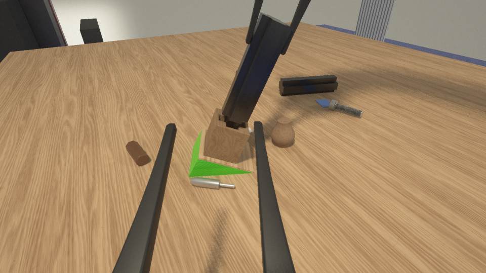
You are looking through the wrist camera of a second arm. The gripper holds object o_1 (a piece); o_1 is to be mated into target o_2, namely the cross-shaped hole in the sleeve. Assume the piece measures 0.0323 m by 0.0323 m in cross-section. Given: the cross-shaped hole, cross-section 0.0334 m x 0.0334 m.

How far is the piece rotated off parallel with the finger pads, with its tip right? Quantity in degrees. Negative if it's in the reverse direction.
-5
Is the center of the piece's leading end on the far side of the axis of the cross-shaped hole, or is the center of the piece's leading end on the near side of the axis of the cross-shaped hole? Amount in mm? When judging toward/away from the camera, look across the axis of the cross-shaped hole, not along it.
Unclear from this view: somewhere between 4.0 mm to the near side and 8.0 mm to the far side. A closer look or another angle would help.
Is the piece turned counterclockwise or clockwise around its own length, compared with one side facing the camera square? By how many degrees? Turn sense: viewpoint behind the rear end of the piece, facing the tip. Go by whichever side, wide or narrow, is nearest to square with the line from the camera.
14° counterclockwise
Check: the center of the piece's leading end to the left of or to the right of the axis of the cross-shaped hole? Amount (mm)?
0.1 mm left
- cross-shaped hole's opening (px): (232, 120)
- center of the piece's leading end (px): (234, 115)
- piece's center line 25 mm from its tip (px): (242, 97)
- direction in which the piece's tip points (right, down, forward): [-0.39, 0.79, 0.48]
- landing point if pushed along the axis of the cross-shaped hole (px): (232, 120)
